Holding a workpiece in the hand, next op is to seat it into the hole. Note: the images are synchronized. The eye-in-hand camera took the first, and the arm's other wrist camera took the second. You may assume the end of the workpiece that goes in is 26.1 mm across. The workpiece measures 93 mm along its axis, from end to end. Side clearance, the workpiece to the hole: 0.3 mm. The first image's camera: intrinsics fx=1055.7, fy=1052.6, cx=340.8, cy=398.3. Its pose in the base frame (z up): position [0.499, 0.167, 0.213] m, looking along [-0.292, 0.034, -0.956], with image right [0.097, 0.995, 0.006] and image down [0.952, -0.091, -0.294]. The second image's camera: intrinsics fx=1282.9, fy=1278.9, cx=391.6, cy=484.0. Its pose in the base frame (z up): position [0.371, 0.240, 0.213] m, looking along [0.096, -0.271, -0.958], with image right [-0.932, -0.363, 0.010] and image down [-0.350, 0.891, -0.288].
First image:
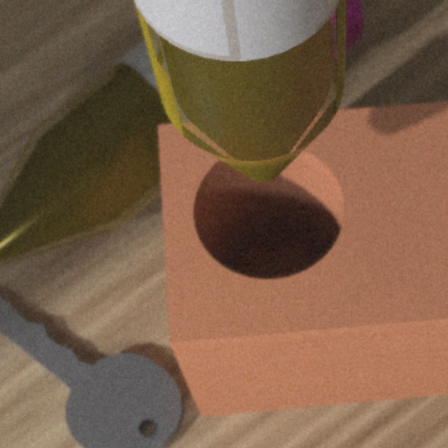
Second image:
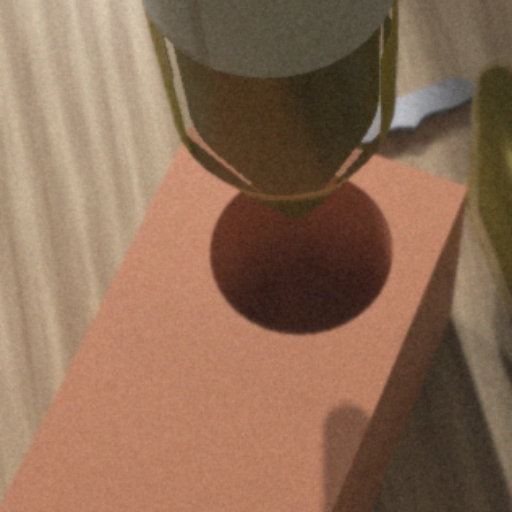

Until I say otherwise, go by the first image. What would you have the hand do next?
It's lined up and straight, so slide it straight in.
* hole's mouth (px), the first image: [268, 209]
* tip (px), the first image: [263, 164]
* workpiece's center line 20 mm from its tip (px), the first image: [254, 92]
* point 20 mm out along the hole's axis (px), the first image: [261, 150]
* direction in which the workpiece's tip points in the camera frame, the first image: [-0.01, 0.30, 0.95]
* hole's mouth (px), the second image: [301, 250]
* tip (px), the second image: [295, 196]
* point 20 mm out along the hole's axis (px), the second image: [292, 179]
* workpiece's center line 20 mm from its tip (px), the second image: [285, 111]
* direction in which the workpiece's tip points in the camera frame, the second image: [-0.02, 0.28, 0.96]
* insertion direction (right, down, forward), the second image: [-0.01, 0.29, 0.96]
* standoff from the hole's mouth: 15.7 mm
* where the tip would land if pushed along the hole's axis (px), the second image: [302, 250]
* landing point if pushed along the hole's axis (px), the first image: [268, 209]
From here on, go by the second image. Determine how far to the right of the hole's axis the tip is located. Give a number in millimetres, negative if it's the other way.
0.1
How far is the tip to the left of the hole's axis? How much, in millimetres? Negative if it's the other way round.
-0.1
